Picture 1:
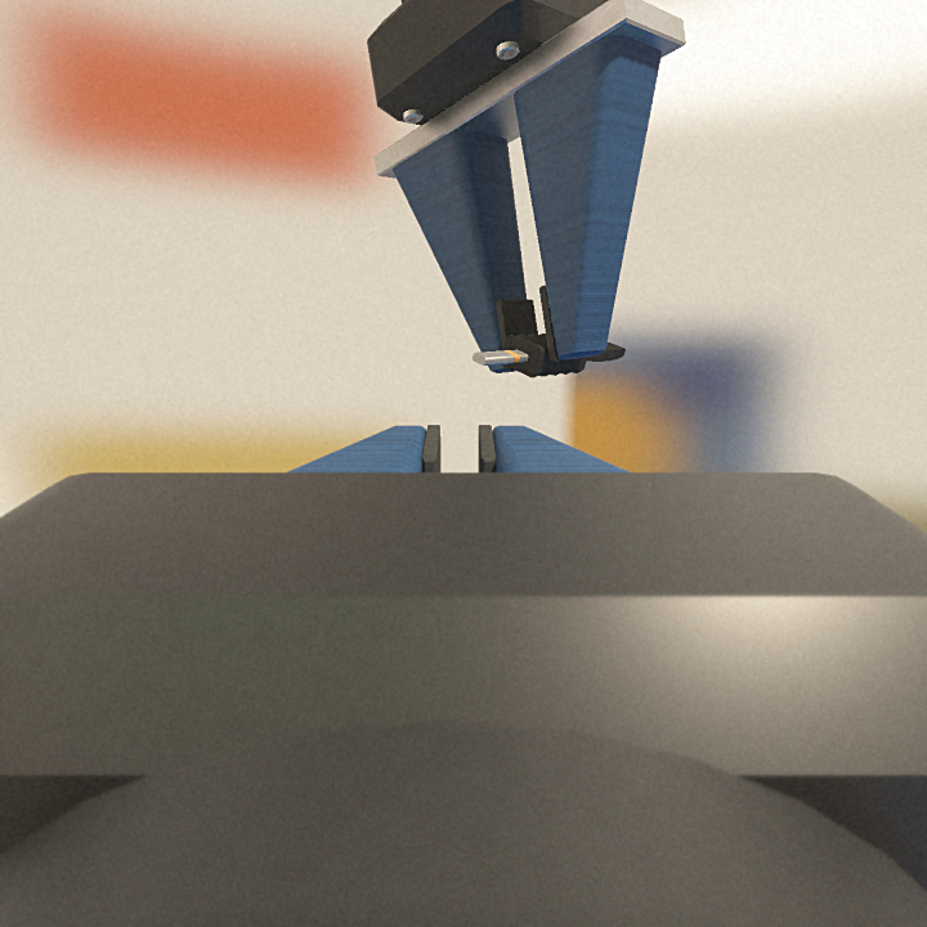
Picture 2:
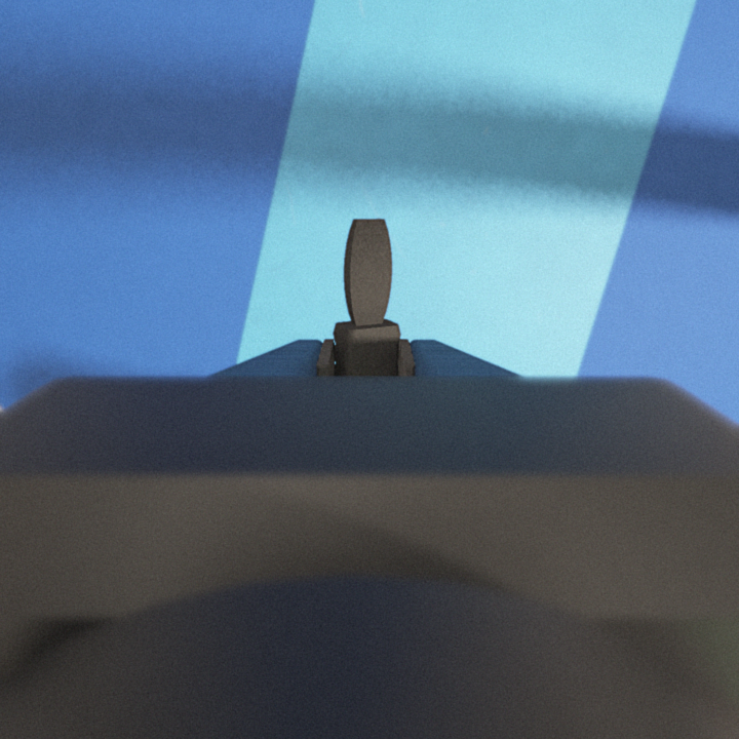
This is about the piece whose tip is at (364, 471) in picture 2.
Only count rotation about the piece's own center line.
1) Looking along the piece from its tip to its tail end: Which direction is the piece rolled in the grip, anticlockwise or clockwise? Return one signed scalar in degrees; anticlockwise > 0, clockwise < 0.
-27
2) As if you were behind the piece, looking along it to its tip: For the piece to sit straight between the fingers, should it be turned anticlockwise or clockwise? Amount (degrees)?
clockwise, 27 deg
